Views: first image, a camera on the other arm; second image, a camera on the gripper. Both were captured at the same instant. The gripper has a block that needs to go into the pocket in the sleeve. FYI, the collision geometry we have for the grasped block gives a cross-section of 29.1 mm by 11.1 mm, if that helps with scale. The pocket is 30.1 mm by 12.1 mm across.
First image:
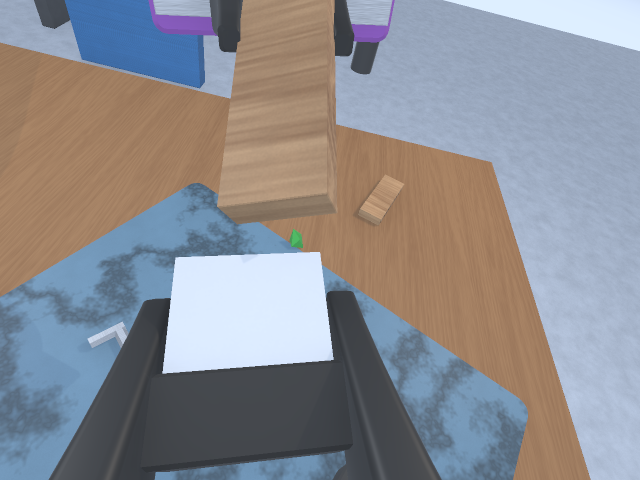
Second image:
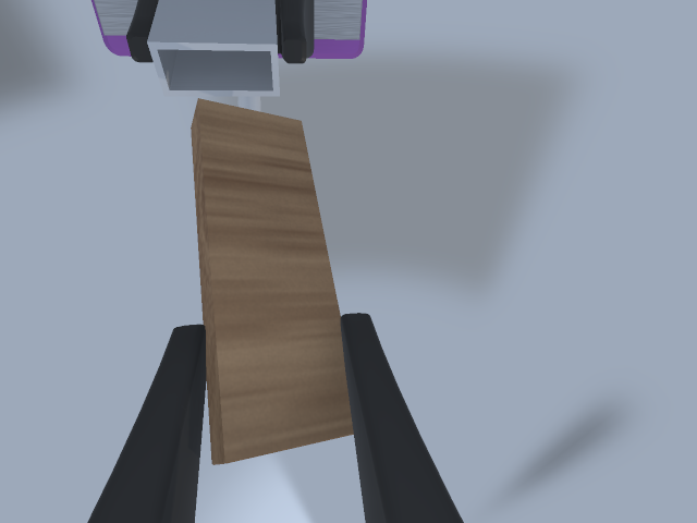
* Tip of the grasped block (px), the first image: [277, 210]
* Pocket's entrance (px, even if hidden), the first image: [251, 269]
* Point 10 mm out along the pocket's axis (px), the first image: [250, 236]
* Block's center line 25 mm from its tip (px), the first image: [282, 132]
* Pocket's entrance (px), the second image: [218, 71]
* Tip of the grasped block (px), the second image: [247, 123]
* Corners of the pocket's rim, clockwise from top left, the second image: [157, 49], [270, 51], [273, 90], [169, 90]
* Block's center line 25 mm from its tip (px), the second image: [257, 197]
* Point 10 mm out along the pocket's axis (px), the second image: [216, 92]
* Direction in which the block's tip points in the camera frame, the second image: [-0.19, -0.90, 0.38]
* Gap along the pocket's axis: 0.0128 m
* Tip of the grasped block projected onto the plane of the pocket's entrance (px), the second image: [248, 96]
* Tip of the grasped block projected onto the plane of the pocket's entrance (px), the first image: [280, 253]
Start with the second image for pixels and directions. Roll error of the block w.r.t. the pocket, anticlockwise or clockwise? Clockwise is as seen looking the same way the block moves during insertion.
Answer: Clockwise
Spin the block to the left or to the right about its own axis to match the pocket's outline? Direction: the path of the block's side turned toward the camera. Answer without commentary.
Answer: Left
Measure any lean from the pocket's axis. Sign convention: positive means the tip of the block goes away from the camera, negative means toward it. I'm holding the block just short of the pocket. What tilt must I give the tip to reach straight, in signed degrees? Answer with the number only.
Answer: 9
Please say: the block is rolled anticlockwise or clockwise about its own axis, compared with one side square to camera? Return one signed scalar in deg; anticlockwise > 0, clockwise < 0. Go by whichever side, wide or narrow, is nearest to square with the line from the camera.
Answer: -21
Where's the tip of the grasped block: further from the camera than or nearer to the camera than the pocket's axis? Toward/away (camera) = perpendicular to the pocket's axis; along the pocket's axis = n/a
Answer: Further
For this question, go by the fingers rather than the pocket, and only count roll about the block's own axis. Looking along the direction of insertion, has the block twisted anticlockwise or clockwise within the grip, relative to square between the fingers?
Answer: clockwise
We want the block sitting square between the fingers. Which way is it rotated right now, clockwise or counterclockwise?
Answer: Right now it's rotated clockwise, by 22°.
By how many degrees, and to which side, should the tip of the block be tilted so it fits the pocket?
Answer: 7° to the right
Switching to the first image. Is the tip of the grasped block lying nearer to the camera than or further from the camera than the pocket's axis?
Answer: Nearer
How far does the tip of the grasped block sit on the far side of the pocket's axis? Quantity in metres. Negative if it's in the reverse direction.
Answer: -0.0079
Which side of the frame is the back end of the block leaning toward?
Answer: Right
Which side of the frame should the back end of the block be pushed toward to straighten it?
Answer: Left
